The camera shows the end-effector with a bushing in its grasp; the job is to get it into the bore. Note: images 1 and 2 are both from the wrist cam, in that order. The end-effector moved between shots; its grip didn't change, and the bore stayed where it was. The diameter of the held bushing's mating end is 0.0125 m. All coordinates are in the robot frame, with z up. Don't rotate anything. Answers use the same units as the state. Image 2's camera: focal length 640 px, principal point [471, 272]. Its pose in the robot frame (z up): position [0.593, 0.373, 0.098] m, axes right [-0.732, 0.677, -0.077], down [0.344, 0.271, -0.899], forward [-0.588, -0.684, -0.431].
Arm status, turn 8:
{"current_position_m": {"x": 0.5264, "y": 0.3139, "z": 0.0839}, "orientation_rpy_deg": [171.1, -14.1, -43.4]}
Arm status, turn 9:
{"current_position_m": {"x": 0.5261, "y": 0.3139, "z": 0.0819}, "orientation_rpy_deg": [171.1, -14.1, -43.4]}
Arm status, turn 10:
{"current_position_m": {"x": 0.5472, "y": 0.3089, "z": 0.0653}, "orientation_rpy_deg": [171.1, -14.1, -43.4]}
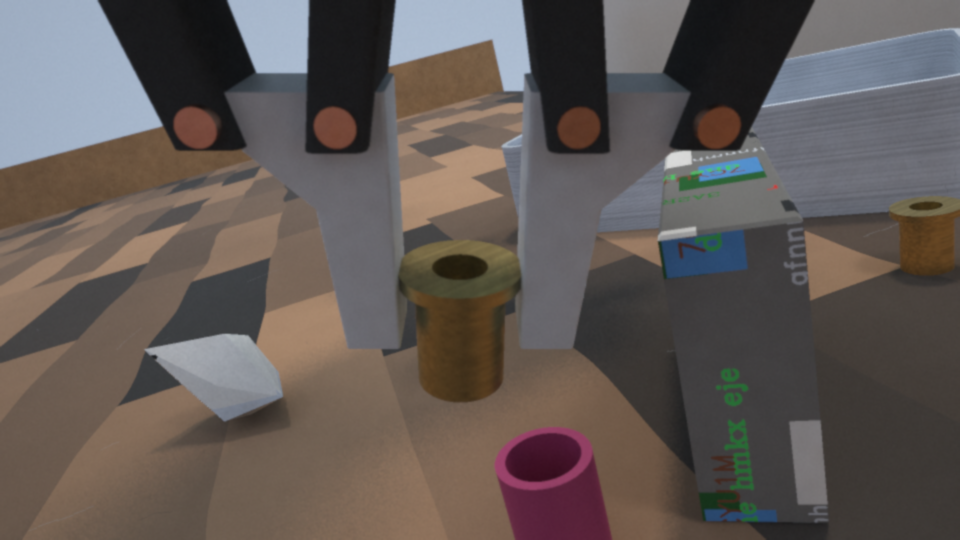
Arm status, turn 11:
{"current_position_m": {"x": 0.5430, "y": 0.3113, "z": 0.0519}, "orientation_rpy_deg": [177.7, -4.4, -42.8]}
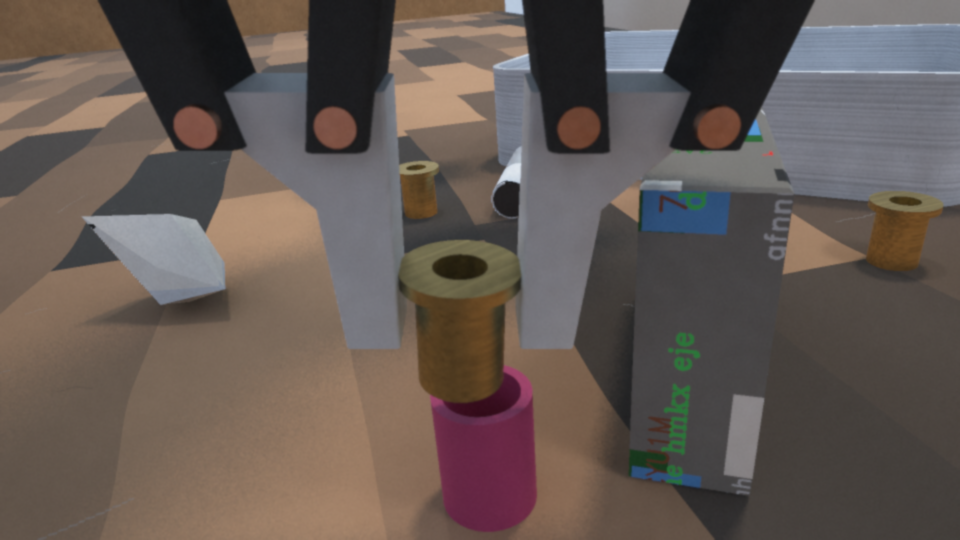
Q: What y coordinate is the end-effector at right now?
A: 0.3113 m
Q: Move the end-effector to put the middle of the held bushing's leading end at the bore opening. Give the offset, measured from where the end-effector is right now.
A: {"x": -0.0060, "y": -0.0029, "z": -0.0077}
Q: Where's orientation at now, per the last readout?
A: [177.7, -4.4, -42.8]
